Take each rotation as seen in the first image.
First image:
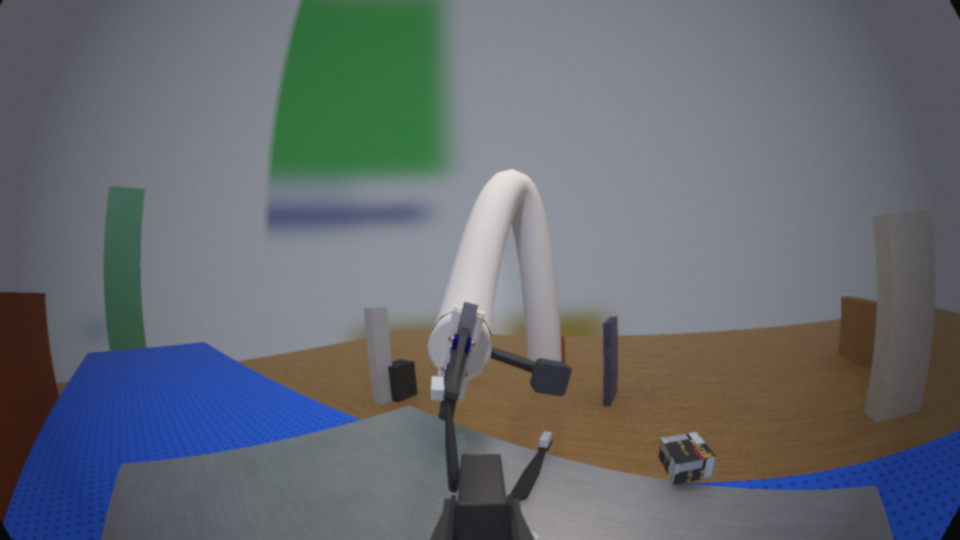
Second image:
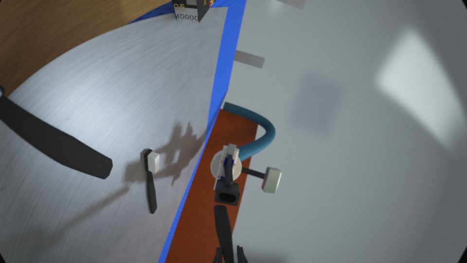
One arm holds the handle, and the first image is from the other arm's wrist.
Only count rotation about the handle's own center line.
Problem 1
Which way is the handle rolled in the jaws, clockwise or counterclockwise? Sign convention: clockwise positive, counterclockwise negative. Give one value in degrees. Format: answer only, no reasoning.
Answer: -9
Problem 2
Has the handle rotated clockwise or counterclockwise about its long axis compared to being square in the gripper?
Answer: Counterclockwise
